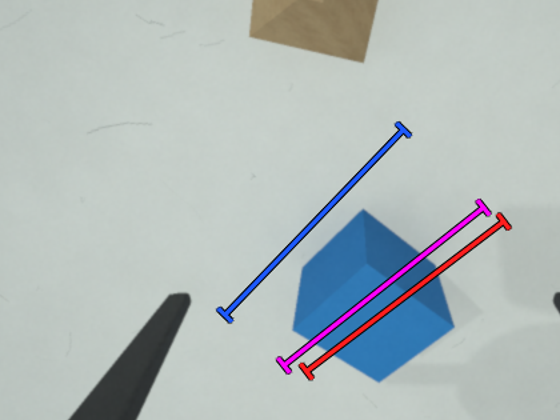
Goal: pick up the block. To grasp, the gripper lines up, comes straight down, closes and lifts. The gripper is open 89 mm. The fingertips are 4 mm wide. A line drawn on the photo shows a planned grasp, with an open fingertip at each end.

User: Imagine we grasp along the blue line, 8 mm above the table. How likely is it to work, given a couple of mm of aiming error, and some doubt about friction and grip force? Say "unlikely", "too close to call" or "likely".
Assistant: unlikely
